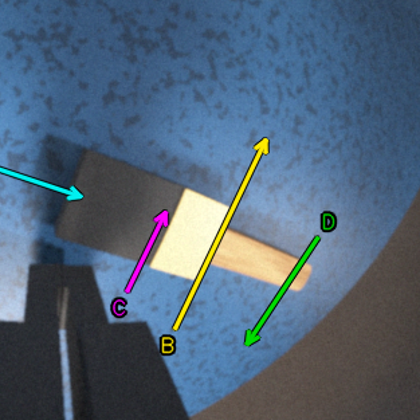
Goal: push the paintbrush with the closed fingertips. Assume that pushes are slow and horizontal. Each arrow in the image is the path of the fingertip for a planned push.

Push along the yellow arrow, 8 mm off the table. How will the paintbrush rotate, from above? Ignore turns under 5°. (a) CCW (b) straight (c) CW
a
